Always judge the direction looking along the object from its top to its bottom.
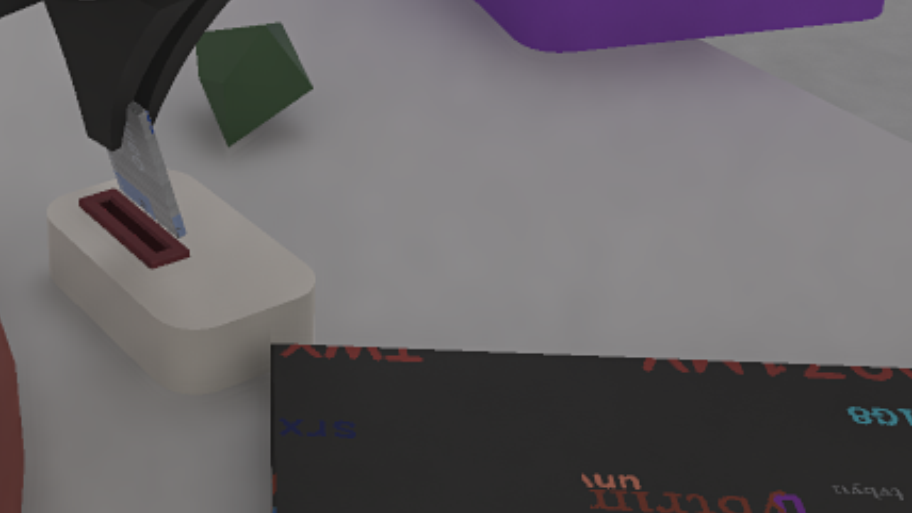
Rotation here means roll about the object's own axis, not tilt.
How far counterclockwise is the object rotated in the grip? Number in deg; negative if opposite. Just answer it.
-17
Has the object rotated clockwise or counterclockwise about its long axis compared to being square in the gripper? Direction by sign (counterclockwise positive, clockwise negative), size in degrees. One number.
-17
